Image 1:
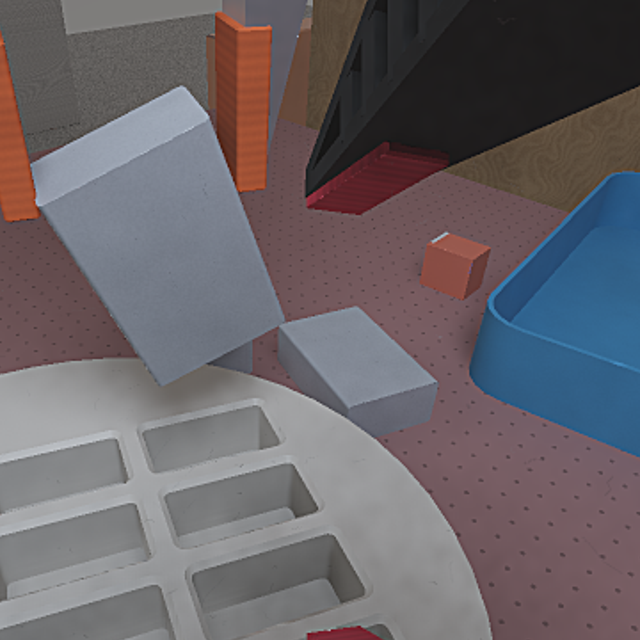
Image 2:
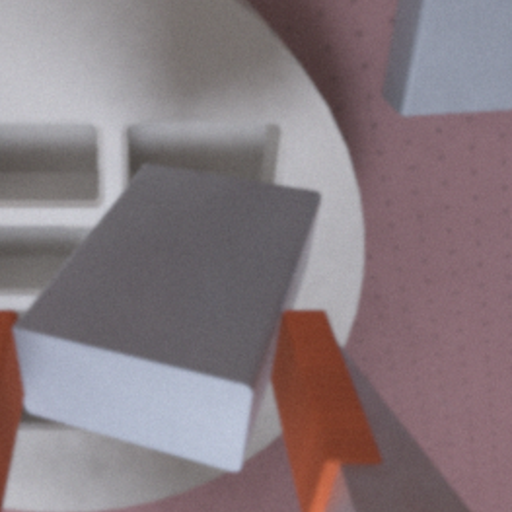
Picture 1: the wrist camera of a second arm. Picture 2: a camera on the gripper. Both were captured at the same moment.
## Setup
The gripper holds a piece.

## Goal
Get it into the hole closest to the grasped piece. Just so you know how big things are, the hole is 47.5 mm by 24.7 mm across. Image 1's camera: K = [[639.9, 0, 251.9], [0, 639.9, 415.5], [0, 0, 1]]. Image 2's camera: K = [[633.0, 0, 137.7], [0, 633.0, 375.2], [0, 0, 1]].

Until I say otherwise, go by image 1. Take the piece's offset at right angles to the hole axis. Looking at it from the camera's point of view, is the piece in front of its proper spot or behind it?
behind

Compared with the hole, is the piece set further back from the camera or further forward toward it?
Further back

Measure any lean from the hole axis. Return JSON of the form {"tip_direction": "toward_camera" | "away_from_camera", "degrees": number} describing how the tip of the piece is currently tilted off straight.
{"tip_direction": "away_from_camera", "degrees": 11}

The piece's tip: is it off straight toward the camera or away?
Away, by 11°.

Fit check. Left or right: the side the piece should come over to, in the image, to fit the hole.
Left

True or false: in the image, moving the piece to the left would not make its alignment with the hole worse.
True

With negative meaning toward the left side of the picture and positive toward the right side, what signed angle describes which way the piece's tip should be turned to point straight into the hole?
-19°
